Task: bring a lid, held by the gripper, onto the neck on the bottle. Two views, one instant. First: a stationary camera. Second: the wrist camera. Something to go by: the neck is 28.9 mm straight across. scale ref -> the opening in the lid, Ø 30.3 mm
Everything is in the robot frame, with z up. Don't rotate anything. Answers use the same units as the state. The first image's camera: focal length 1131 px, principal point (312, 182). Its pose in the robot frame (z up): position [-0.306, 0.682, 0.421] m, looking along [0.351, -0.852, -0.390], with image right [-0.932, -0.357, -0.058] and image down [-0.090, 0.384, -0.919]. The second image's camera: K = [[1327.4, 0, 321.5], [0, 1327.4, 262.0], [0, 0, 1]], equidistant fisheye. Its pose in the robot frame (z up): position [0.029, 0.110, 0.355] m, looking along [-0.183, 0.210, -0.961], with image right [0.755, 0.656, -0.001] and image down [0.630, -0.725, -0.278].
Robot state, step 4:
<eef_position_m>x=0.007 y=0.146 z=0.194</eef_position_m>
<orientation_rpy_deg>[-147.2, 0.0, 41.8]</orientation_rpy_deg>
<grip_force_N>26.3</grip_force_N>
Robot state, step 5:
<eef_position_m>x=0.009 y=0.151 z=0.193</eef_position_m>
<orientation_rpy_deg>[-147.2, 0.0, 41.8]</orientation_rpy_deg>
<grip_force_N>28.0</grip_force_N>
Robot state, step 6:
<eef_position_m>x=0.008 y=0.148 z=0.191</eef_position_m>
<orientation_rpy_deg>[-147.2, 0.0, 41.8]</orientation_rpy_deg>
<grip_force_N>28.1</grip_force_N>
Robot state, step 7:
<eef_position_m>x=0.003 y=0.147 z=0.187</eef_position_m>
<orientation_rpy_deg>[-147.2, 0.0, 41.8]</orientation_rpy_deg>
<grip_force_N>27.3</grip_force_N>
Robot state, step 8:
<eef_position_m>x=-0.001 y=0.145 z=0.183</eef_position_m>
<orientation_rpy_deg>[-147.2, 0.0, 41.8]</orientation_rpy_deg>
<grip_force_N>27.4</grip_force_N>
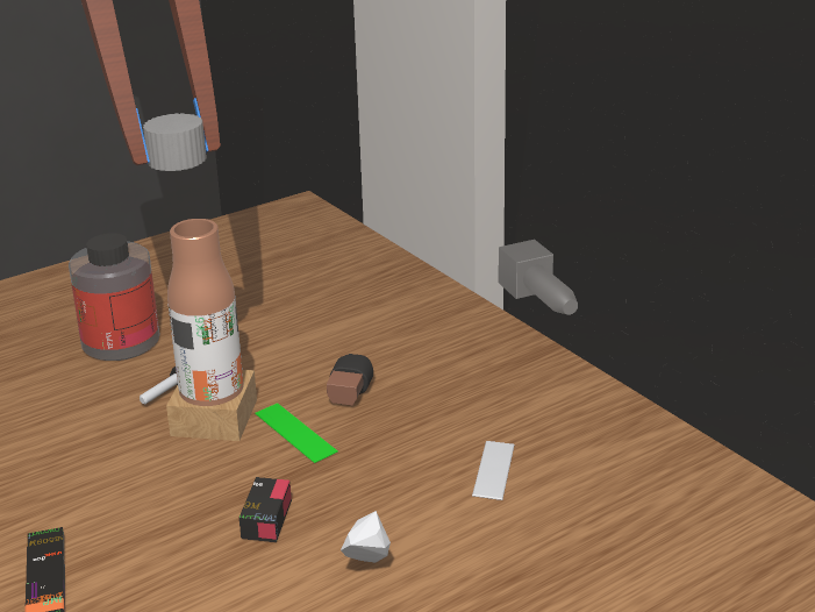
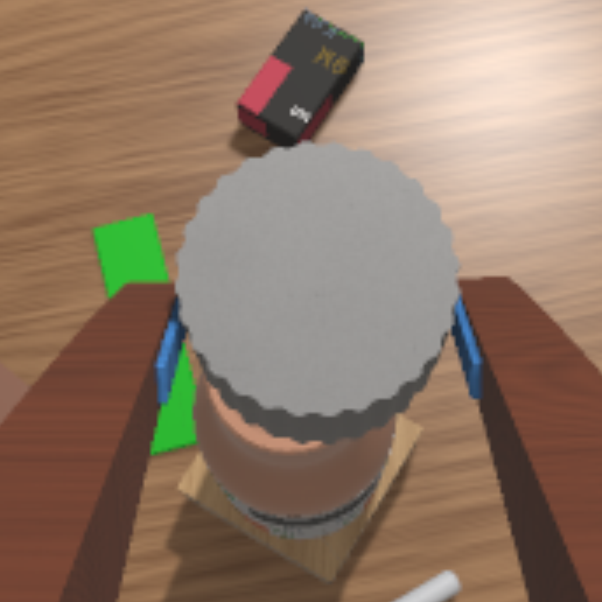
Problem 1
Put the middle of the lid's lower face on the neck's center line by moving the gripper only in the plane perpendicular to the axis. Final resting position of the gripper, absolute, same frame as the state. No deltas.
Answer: x=-0.006 y=0.143 z=0.183
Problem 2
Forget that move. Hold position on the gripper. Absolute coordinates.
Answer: x=-0.001 y=0.145 z=0.183
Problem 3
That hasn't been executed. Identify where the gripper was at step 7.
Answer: x=0.003 y=0.147 z=0.187
